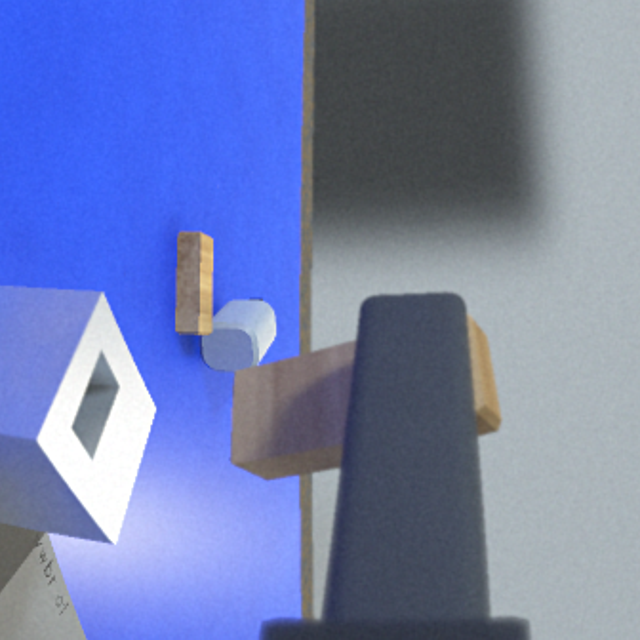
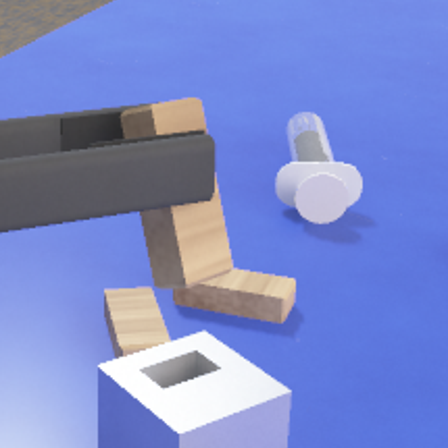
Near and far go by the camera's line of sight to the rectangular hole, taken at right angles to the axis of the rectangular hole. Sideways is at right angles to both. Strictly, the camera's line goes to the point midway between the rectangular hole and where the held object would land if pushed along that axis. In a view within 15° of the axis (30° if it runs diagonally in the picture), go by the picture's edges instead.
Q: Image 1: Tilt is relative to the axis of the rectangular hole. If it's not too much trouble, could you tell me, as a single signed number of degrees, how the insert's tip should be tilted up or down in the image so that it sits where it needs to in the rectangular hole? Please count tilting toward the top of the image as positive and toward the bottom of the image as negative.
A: +11.8°

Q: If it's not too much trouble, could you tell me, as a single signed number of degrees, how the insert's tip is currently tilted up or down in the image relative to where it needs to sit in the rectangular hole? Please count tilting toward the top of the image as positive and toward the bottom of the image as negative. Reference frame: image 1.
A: -11.8°

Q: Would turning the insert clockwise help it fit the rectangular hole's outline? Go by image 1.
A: Yes.

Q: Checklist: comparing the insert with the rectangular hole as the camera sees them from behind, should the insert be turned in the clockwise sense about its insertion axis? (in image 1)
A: Yes

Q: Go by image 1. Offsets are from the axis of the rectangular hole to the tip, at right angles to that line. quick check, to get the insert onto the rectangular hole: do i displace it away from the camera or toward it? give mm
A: toward the camera, 3.5 mm

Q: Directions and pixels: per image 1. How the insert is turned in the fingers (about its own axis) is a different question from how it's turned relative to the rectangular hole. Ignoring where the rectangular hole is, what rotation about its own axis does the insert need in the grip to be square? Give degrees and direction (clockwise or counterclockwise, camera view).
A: 25.0° clockwise

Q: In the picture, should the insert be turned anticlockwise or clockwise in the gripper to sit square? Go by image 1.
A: clockwise

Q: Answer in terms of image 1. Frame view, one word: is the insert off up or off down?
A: down

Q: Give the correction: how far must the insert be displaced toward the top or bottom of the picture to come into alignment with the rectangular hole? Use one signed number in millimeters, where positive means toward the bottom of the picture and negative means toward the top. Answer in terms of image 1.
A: -1.7 mm

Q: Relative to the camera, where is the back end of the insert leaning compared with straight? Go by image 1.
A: Toward the camera

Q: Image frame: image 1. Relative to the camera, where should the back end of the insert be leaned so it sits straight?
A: Away from the camera

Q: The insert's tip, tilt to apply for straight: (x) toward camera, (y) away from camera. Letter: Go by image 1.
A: x
